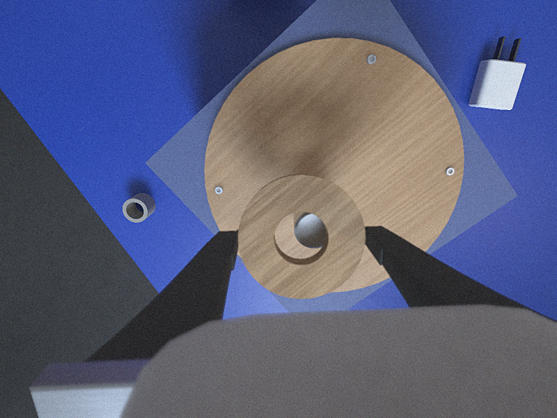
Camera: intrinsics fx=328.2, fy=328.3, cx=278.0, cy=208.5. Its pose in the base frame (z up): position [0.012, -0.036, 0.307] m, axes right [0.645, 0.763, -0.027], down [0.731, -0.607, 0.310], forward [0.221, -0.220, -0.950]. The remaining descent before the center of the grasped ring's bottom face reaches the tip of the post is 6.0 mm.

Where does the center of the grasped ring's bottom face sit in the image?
(300,233)
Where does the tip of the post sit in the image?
(314,230)
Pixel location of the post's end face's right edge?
(332,228)
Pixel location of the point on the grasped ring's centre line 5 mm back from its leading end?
(300,236)
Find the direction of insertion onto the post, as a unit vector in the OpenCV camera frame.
[0.03, -0.31, 0.95]
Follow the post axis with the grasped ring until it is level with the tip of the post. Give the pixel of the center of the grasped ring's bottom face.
(299,229)
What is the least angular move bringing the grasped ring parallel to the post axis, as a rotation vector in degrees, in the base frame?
[6, 7, 0]
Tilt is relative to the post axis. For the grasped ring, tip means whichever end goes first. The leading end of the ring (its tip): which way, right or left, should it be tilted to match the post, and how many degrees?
Right, 2°
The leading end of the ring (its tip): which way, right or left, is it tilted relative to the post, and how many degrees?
Left, 2°
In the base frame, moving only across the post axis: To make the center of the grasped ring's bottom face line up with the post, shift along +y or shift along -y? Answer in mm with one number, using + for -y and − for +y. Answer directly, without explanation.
-4.9
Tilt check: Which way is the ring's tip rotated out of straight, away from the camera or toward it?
The tip is rotated 9° away from the camera.
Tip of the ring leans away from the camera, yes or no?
Yes
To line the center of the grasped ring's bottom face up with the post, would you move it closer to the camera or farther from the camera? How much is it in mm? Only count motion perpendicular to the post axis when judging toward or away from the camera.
farther, 1.9 mm
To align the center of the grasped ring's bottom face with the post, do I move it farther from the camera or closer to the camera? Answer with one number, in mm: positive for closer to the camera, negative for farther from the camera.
-1.9
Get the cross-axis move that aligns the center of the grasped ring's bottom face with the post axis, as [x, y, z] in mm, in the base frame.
[5.1, 4.9, 0.0]
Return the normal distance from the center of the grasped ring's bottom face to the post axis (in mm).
7.1 mm
